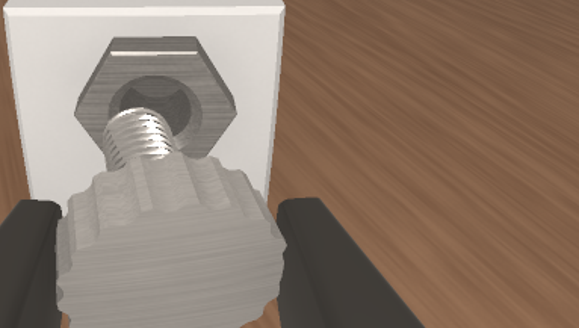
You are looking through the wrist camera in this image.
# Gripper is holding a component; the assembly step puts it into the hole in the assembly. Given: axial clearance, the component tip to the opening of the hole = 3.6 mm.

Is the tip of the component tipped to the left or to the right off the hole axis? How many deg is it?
Left, 10°

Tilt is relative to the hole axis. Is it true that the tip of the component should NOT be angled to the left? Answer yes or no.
yes

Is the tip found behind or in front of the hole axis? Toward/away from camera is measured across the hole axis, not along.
Behind

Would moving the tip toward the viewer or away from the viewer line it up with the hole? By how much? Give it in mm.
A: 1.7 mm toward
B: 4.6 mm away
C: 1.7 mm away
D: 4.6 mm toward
A

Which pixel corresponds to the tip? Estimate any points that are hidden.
(136, 135)

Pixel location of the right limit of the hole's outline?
(191, 118)

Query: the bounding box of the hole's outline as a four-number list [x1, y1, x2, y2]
[118, 85, 191, 146]

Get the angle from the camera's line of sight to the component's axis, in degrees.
34°

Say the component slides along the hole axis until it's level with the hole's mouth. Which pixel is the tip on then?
(137, 123)
